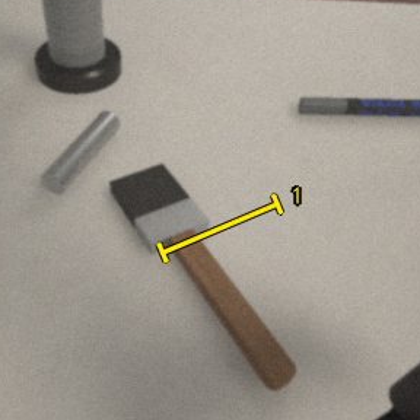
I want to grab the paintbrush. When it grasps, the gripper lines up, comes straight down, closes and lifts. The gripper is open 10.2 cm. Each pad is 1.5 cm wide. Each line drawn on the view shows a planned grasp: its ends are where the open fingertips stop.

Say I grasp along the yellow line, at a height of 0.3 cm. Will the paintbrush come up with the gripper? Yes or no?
No
